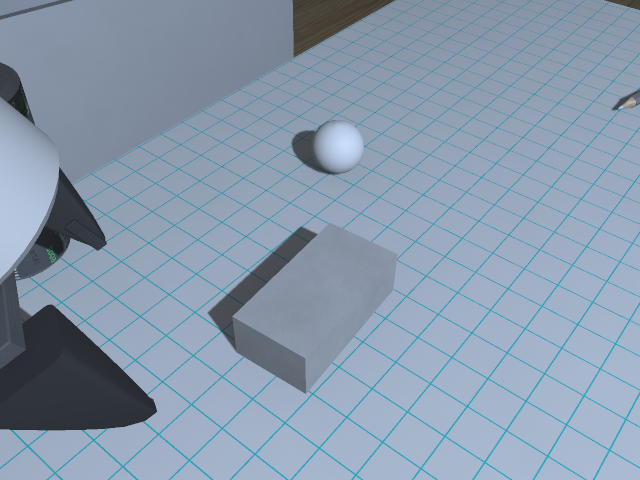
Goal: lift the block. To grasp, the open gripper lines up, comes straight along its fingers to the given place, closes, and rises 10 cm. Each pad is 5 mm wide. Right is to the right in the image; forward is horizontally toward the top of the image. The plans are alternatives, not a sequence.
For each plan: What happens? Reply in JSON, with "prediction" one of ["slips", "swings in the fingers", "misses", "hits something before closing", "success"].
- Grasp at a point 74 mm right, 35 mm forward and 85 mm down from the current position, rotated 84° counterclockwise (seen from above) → {"prediction": "slips"}
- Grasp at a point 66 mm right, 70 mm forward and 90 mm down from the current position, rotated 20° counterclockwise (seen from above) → {"prediction": "success"}
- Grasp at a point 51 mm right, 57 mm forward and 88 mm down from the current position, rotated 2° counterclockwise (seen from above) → {"prediction": "slips"}
